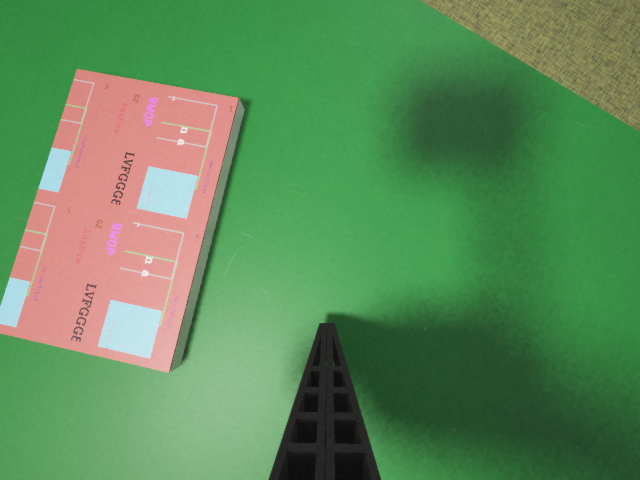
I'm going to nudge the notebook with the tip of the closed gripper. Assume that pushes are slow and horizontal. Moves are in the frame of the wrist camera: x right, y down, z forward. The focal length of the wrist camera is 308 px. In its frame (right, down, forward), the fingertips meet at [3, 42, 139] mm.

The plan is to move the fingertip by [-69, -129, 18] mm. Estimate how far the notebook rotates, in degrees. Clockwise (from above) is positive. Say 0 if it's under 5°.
-19

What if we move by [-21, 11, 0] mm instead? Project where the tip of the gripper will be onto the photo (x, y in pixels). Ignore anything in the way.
[280, 356]
